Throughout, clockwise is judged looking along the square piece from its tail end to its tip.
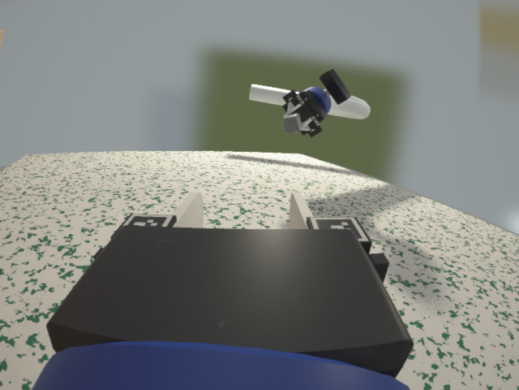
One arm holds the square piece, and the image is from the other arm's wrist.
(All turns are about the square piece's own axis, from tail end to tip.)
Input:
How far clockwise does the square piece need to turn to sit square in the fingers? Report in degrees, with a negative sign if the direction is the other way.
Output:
+23
